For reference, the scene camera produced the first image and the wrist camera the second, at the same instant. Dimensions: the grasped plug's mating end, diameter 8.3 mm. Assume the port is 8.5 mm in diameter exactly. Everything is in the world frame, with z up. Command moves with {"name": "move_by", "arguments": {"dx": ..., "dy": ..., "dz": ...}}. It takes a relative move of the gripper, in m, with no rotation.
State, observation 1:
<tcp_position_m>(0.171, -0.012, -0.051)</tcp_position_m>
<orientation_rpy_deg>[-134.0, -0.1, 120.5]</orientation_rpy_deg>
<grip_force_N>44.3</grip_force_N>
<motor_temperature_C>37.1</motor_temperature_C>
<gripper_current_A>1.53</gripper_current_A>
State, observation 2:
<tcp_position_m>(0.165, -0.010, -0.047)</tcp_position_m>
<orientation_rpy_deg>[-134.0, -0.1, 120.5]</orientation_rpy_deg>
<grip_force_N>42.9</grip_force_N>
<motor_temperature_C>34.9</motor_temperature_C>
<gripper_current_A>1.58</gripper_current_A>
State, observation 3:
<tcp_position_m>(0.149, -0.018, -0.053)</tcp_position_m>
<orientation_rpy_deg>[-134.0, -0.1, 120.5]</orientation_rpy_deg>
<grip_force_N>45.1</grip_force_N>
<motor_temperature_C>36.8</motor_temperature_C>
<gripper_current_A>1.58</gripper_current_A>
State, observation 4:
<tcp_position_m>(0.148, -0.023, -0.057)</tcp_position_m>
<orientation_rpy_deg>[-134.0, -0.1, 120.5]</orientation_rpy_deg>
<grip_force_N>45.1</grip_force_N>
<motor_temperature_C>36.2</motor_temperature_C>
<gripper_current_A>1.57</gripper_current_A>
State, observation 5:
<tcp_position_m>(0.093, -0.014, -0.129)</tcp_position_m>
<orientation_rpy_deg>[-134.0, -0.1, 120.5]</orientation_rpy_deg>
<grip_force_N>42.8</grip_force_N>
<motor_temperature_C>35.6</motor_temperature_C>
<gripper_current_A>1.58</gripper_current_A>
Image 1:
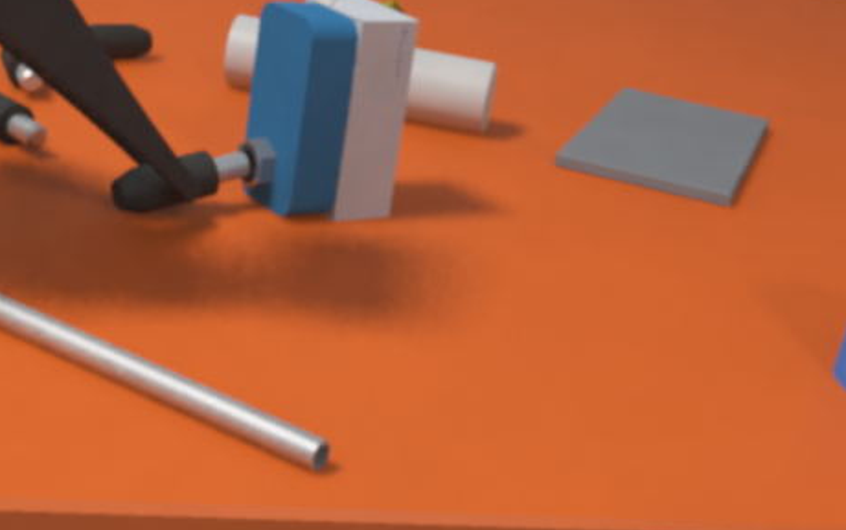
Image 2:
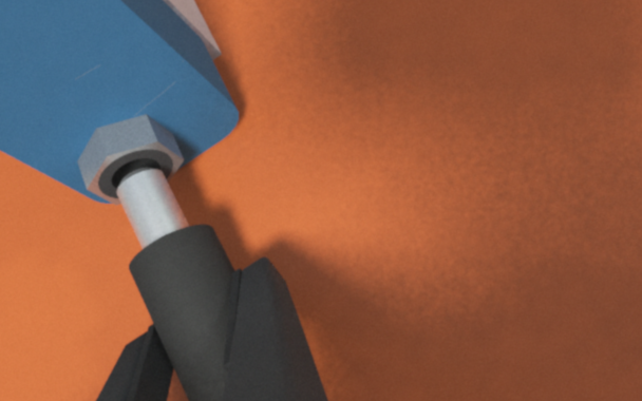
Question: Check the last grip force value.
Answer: 42.8 N
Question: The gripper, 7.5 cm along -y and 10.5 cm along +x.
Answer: {"name": "move_by", "arguments": {"dx": 0.105, "dy": -0.075, "dz": 0.000}}
